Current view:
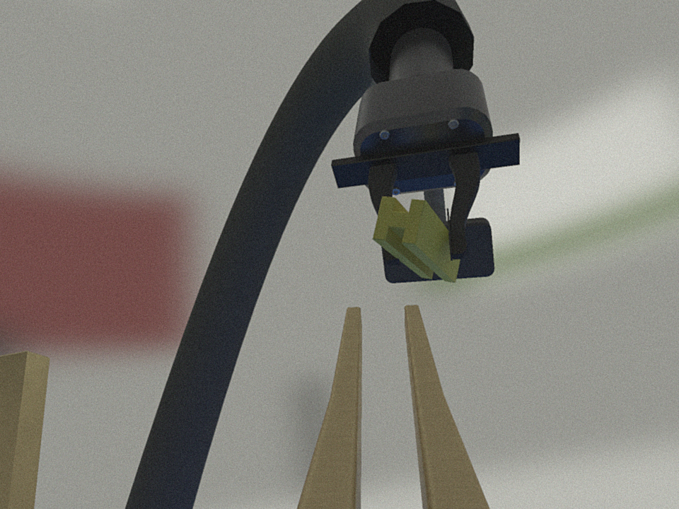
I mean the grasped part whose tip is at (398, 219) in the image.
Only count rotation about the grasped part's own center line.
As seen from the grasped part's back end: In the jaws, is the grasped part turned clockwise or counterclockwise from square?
counterclockwise
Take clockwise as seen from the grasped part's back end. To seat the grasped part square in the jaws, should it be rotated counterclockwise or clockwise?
clockwise
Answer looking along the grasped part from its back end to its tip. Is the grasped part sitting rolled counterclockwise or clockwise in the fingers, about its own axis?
counterclockwise
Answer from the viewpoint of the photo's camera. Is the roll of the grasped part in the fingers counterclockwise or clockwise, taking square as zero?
clockwise
